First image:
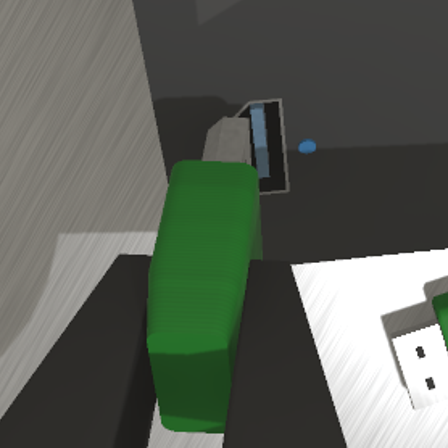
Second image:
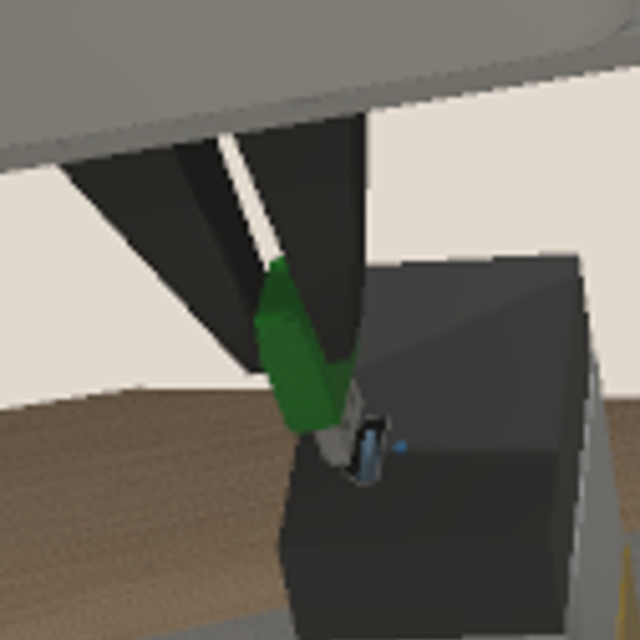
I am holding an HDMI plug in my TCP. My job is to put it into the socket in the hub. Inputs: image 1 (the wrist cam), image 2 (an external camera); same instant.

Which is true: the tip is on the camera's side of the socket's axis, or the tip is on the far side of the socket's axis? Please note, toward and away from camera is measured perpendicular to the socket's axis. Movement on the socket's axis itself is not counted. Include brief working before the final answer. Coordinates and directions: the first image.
The first image: tip at (231, 160), socket at (260, 149)
The second image: tip at (342, 435), socket at (365, 449)
Let g be the gap along the axis, d the offset away from the first image's camera, and s the offset to the right in the first image
s ≈ -3.3 mm
In the first image it looks 1.0 mm out along the axis: 0.72 g + 0.7 d + 0.01 s = 1.0
In the second image it looks 2.8 mm out along the axis: 0.78 g - 0.6 d - 0.17 s = 2.8
Solving: g = 2.2 mm, d = -0.8 mm
Answer: camera's side
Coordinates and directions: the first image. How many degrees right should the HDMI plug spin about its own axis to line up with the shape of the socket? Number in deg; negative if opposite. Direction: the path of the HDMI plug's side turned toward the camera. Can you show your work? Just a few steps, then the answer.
Across its tip, its midline runs from (211, 159) to (251, 161)
Matched to the socket, that would run from (211, 160) to (251, 160)
So it's rolled about 2° right
Answer: -2
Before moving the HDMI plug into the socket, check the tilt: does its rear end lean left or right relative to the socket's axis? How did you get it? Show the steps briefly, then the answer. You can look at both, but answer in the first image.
Tip at (231, 160)
20 mm back along its center line: (205, 309)
If it were straight, that would be at (236, 308)
The difference has a component of 30.6 px left
At about 10.34 px/mm, that's 30.6 / 10.34 = 3.0 mm
Its rear end leans asin(3.0 / 20) = 9° that way, so its tip points right
Answer: left
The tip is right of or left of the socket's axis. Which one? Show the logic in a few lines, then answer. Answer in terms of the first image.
Tip at (231, 160), socket at (260, 149)
Gap along the axis ≈ 2.2 mm
Pushed straight in, it lands at (230, 146)
Its miss has a component of 29.5 px left
Scale that way ≈ 8.86 px/mm
Offset = 29.5 / 8.86 = 3.3 mm
Answer: left
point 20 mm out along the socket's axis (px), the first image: (269, 292)
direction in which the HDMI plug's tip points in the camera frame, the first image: [0.03, -0.66, 0.75]
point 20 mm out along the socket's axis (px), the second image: (345, 345)
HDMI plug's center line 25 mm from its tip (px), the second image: (292, 306)
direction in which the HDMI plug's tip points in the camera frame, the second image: [0.28, 0.73, 0.62]
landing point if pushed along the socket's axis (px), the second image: (345, 447)
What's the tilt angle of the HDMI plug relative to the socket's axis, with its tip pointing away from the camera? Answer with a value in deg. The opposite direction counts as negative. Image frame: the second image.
-2
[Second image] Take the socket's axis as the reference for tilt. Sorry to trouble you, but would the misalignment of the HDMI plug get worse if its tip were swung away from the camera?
No
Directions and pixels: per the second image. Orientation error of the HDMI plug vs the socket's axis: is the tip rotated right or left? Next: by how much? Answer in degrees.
right, 8°
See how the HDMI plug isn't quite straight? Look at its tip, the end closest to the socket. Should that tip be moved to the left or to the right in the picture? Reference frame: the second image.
Left
